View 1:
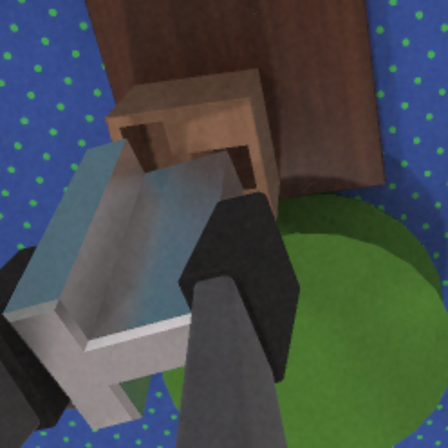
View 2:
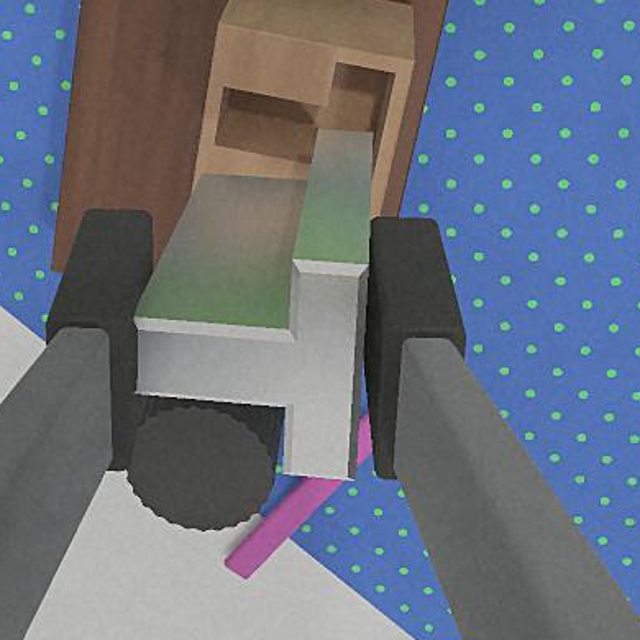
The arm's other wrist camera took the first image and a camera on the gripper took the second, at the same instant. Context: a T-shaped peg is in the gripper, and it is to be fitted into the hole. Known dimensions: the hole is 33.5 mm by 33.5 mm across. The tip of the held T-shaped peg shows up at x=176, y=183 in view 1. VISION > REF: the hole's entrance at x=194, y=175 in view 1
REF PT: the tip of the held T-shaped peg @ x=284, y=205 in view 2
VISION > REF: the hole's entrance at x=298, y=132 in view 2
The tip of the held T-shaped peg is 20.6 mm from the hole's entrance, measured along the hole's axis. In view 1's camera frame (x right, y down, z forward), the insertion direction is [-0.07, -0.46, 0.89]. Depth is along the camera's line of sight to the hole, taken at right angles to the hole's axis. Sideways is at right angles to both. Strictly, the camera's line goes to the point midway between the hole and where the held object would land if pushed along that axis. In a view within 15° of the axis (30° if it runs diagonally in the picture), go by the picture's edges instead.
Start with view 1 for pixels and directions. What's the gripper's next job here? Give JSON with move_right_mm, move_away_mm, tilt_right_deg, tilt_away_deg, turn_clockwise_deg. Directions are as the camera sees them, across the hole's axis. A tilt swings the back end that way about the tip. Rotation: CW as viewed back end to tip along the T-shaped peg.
{"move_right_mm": 3.4, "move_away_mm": 4.7, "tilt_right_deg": -5, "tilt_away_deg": -6, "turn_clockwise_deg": 8}
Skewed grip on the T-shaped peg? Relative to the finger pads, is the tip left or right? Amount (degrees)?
Left, 5°
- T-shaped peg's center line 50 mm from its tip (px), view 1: x=144, y=312
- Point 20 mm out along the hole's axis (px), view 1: x=183, y=203
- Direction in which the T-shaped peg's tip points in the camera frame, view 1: [-0.10, -0.57, 0.82]
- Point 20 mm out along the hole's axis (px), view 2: x=289, y=176
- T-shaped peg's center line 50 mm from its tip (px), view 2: x=255, y=326
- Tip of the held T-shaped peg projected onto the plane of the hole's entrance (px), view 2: x=294, y=157
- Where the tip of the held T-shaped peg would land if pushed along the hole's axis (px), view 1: x=188, y=156
